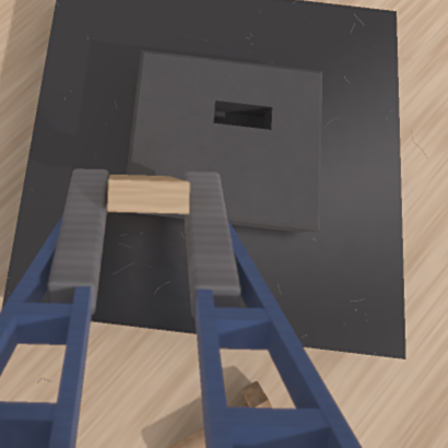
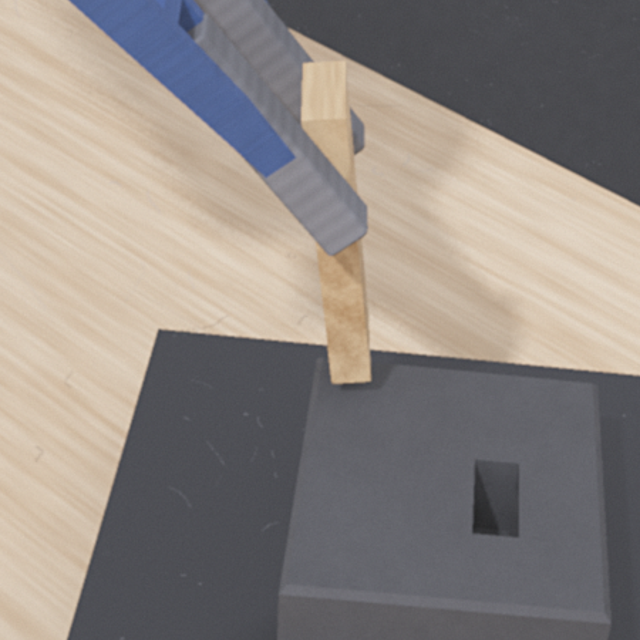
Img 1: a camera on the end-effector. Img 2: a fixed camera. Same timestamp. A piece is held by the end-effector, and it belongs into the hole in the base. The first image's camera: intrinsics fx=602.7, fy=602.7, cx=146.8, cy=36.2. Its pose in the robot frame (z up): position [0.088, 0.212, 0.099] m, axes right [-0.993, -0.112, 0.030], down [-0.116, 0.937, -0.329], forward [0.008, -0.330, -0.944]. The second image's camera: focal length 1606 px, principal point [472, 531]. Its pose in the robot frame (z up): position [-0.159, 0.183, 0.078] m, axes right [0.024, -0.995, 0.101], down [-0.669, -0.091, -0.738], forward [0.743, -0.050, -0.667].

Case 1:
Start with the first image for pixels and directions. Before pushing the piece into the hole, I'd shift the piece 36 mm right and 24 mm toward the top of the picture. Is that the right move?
Not yet. Tilt the piece's rear end 8 deg toward the top of the picture, pivoting on its tip. Twist it 5 deg clockwise, as seen from its rear end. Then make that move, and slide it straight in.
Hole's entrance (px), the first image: [243, 115]
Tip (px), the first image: [138, 186]
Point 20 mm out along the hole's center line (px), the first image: [254, 101]
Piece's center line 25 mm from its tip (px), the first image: [142, 190]
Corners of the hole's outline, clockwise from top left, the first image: [215, 100], [272, 107], [271, 130], [213, 123]
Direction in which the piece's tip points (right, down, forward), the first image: [-0.06, 0.20, 0.98]
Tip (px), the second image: [350, 350]
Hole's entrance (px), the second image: [496, 497]
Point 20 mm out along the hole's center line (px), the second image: [509, 407]
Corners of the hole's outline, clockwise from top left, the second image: [474, 459], [519, 463], [519, 537], [472, 533]
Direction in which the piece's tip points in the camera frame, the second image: [0.03, 0.72, 0.70]
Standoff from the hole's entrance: 5 mm
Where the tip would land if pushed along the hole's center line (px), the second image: [349, 370]
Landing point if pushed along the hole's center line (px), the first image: [138, 188]
